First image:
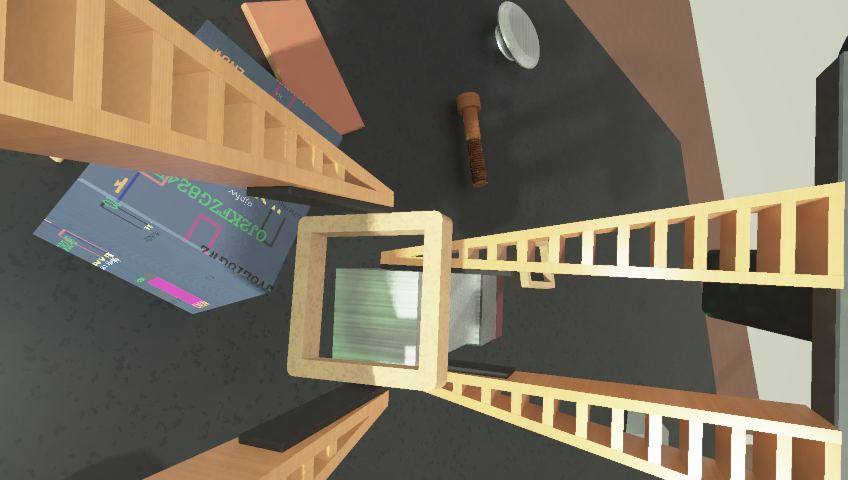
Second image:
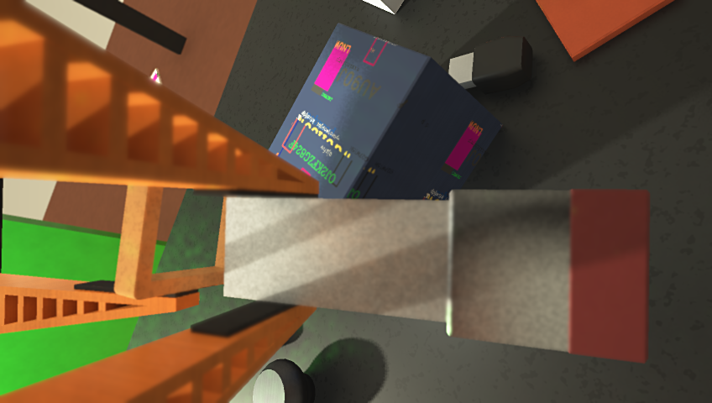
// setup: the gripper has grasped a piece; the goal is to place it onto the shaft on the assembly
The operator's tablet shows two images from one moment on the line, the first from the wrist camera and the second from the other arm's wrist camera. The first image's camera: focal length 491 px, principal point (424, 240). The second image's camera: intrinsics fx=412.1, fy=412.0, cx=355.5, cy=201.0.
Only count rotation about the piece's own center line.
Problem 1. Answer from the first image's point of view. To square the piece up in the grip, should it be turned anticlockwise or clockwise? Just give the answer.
clockwise
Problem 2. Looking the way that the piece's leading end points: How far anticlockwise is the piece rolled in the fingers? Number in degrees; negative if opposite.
+2
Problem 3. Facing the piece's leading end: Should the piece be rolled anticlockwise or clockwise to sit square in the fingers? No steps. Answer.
anticlockwise
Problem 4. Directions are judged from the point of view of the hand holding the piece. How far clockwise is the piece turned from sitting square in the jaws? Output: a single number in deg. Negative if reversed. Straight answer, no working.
-2
